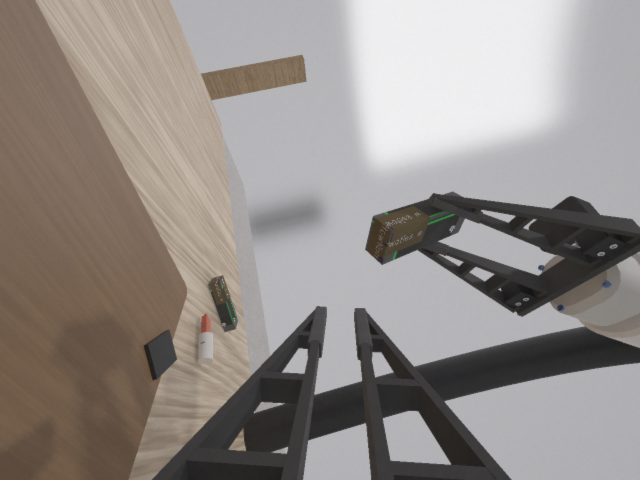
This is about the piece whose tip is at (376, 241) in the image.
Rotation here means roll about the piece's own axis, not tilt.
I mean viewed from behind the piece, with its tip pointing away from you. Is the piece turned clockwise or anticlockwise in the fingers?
clockwise

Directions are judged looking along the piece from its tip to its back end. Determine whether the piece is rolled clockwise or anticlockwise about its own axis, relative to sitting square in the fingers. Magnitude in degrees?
anticlockwise, 16 degrees
